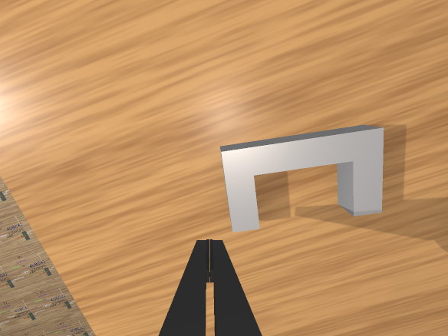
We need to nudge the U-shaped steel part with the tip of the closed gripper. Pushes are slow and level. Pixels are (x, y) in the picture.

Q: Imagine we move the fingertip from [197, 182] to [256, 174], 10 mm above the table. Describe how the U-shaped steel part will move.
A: It slides along with almost no turn.

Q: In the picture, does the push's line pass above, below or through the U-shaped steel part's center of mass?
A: Through it

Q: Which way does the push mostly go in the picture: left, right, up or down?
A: right
